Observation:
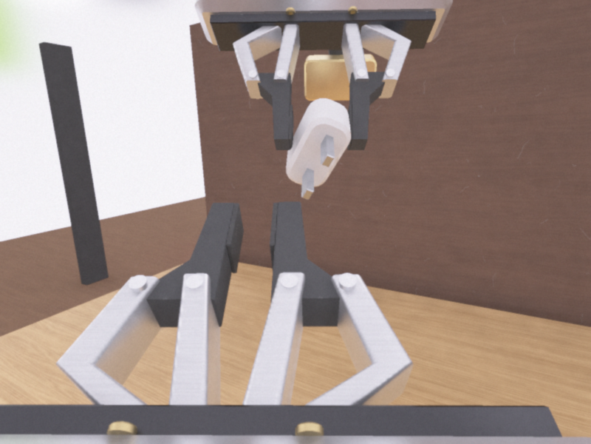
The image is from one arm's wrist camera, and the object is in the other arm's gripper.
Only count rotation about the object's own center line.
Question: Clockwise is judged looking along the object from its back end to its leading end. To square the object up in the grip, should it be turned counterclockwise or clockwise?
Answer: Clockwise
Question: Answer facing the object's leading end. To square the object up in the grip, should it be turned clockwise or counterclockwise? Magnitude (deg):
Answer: Counterclockwise, 25°
